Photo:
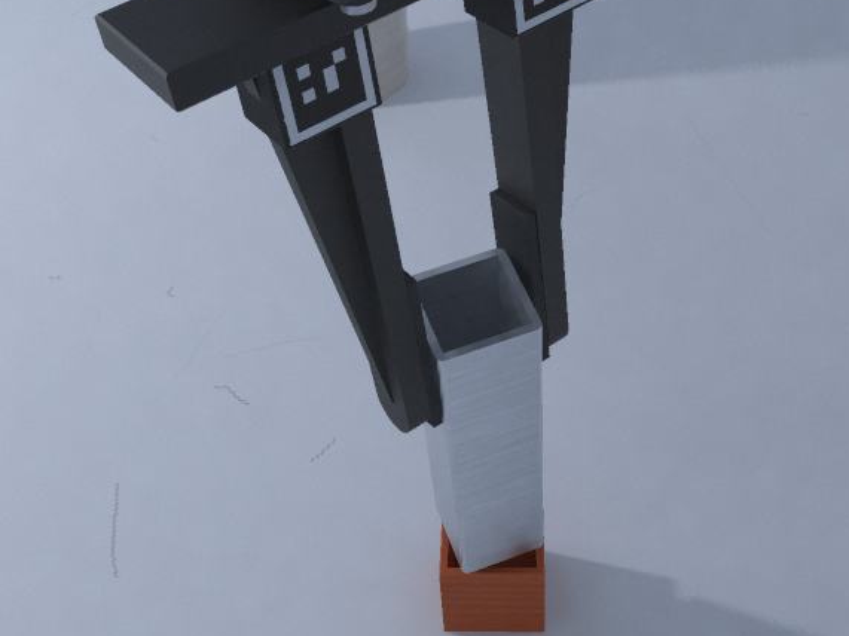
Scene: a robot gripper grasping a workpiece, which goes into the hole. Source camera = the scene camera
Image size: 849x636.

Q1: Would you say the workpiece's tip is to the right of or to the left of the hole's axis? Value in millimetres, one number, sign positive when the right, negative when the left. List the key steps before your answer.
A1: Tip at (488, 523), hole at (492, 532)
Gap along the axis ≈ 5.4 mm
Pushed straight in, it lands at (489, 537)
Its miss has a component of 3.0 px to the left
Scale that way ≈ 4.25 px/mm
Offset = 3.0 / 4.25 = 0.7 mm
Answer: -0.7
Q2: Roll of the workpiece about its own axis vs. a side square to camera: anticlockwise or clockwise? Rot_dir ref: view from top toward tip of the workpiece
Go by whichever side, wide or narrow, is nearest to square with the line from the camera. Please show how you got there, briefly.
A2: Across its tip, its midline runs from (448, 537) to (528, 509)
Square to the camera, that would run from (445, 526) to (531, 520)
So it's rolled about 17° anticlockwise
Answer: anticlockwise
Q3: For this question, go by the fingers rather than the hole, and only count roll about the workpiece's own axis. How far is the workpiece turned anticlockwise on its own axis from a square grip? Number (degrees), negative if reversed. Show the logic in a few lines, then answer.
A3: Across its tip, its midline runs from (448, 537) to (528, 509)
Square in the fingers, that would run from (454, 547) to (522, 499)
So it's rolled about 16° clockwise
Answer: -16
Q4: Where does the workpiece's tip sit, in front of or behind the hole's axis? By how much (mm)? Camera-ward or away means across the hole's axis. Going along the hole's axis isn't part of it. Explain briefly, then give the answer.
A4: Tip at (488, 523), hole at (492, 532)
Gap along the axis ≈ 5.4 mm
Pushed straight in, it lands at (489, 537)
Its miss has a component of 5.5 px toward the viewer
Scale that way ≈ 3.39 px/mm
Offset = 5.5 / 3.39 = 1.6 mm
Answer: 1.6 mm in front
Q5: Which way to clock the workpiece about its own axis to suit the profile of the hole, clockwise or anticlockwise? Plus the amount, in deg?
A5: 21 deg clockwise
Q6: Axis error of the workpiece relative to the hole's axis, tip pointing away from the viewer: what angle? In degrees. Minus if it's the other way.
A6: 12
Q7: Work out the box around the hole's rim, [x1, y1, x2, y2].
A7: [447, 498, 536, 567]
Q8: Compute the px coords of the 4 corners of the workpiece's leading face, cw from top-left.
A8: (433, 501), (512, 473), (545, 545), (463, 575)
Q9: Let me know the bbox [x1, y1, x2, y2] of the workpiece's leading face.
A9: [433, 473, 545, 575]
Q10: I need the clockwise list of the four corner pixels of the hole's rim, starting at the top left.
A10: (450, 498), (535, 498), (536, 567), (447, 567)
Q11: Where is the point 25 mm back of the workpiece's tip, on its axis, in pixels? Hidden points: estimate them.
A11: (484, 470)
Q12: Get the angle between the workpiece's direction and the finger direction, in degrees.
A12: 12
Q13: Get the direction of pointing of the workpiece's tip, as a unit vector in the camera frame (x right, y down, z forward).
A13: [0.08, 0.61, 0.79]
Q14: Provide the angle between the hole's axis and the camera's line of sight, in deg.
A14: 38
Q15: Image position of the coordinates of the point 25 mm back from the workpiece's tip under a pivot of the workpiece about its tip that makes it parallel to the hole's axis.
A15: (485, 451)
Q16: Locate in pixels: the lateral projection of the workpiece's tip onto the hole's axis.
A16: (491, 517)
